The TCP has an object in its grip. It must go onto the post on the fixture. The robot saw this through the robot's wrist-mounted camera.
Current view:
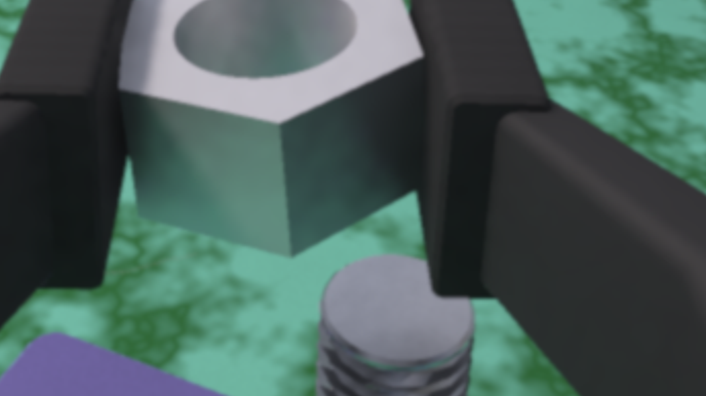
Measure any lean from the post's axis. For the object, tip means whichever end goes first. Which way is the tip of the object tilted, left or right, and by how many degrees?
Right, 5.3 degrees
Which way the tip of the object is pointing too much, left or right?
It points too much to the right.
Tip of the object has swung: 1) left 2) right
2
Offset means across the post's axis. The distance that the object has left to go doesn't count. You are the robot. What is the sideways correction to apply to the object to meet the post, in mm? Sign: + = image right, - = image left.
+12 mm
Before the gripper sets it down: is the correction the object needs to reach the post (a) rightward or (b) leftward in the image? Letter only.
a
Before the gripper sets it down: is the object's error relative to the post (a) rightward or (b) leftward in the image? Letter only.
b
